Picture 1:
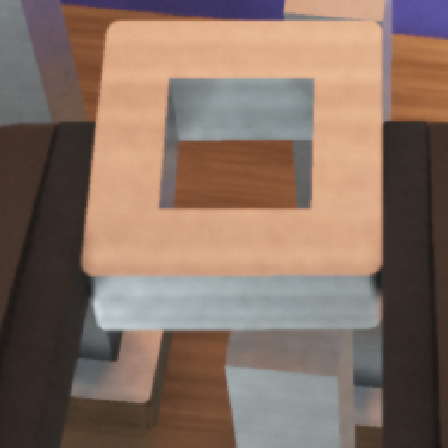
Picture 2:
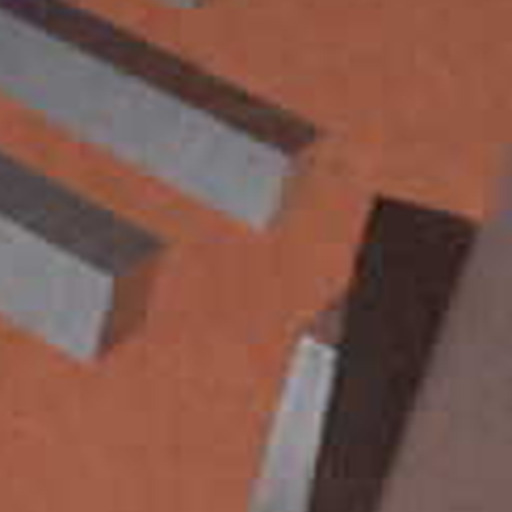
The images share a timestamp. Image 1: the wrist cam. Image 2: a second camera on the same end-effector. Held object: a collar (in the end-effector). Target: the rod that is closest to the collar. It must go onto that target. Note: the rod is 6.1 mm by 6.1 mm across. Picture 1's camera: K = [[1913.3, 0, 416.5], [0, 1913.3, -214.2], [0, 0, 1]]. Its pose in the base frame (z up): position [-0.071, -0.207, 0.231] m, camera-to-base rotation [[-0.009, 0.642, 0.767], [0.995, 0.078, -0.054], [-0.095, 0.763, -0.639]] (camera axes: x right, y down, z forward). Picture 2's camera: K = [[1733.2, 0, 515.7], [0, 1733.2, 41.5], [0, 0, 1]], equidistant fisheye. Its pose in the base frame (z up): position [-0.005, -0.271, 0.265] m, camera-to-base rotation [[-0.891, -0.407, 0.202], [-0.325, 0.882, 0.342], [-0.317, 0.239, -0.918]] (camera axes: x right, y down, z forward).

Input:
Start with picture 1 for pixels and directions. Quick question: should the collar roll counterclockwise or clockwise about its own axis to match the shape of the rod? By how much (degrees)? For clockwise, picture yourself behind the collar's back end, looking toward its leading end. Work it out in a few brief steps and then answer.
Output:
Across its leading end, its midline runs from (108, 203) to (381, 202)
Matched to the rod, that would run from (110, 190) to (380, 215)
So it's rolled about 6° counterclockwise
Answer: clockwise, 6°
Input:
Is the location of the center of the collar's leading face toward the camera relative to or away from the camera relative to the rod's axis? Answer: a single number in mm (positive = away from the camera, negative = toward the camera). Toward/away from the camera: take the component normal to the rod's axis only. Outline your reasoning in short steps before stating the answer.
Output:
Picture 1: leading end at (245, 202), rod at (288, 317)
Picture 2: leading end at (322, 371), rod at (129, 303)
Let g be the gap along the axis, d the offset away from picture 1's camera, and s the offset to the right in picture 1
s ≈ -1.7 mm
In picture 1 it looks 5.7 mm out along the axis: 0.41 g + 0.91 d + 0.02 s = 5.7
In picture 2 it looks 11.1 mm out along the axis: 0.95 g + 0.22 d + 0.24 s = 11.1
Solving: g = 11.9 mm, d = 0.9 mm
Answer: 0.9
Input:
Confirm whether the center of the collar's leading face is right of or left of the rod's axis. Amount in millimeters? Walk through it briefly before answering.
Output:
Leading end at (245, 202), rod at (288, 317)
Gap along the axis ≈ 12.0 mm
Pushed straight on, it lands at (256, 306)
Its miss has a component of 30.7 px left
Scale that way ≈ 18.42 px/mm
Offset = 30.7 / 18.42 = 1.7 mm
Answer: left, 1.7 mm
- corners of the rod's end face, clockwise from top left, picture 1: (242, 261), (350, 271), (337, 376), (224, 365)
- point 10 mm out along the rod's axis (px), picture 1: (281, 233)
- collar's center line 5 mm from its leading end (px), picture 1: (239, 153)
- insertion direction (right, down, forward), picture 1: [-0.02, 0.64, 0.77]
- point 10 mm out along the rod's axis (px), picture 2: (278, 384)
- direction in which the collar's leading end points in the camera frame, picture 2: [-0.89, -0.41, 0.20]
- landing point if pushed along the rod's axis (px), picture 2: (140, 274)
